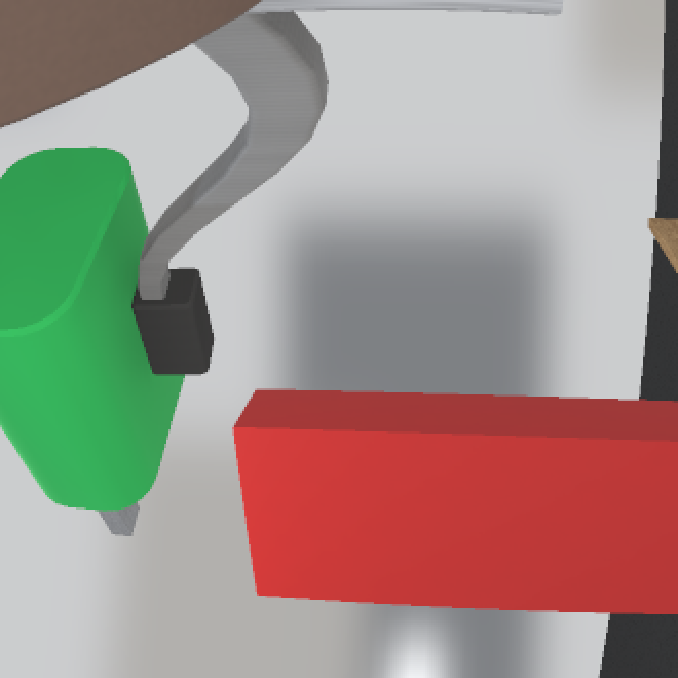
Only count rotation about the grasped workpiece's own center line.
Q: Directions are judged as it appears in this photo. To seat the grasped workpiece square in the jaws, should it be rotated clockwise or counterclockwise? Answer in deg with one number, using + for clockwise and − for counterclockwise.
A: -6
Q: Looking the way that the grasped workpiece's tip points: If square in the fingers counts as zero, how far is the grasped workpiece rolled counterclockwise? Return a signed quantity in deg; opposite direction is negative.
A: -6
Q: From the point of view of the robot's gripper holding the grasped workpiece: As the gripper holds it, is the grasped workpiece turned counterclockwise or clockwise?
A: clockwise
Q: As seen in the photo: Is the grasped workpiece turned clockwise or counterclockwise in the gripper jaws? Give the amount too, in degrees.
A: clockwise, 6°
